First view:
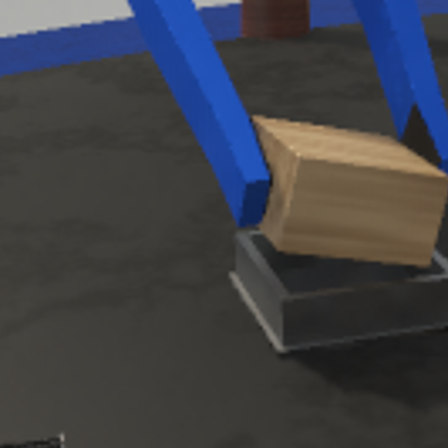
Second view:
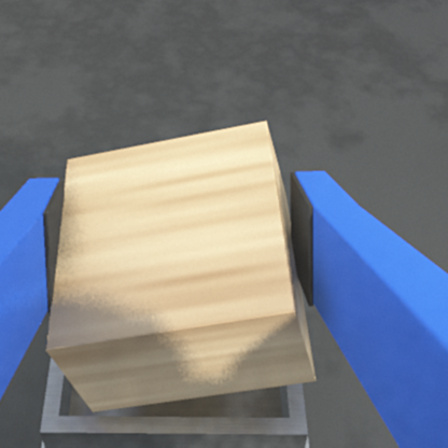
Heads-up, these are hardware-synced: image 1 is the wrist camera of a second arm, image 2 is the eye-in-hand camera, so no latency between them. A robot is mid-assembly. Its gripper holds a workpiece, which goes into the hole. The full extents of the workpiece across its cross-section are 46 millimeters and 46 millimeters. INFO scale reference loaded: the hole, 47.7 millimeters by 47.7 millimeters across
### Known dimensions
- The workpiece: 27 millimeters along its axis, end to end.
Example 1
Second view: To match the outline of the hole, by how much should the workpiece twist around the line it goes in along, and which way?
Clockwise, 2°.
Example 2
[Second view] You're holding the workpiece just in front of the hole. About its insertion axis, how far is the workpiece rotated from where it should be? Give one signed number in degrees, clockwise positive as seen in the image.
-2°
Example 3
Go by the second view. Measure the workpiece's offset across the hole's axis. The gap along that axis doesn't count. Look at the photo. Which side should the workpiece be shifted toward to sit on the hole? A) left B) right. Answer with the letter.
A
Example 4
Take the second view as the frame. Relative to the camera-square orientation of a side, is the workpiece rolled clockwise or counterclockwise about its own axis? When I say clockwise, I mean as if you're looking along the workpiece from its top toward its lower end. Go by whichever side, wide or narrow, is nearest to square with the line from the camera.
Clockwise
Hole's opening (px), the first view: x=344, y=253
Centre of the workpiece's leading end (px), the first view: x=328, y=232
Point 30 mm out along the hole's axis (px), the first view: x=344, y=156
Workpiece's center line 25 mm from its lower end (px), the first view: x=346, y=151
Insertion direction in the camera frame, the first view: [0.00, 0.87, 0.48]
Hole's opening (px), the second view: x=175, y=312
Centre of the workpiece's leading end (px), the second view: x=197, y=295
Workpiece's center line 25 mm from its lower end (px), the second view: x=167, y=230
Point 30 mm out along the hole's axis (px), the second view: x=172, y=232
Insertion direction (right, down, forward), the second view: [0.02, 0.76, 0.65]
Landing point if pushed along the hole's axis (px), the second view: x=197, y=312
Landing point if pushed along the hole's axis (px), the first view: x=328, y=255
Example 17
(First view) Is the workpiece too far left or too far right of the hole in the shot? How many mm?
Left, 5 mm
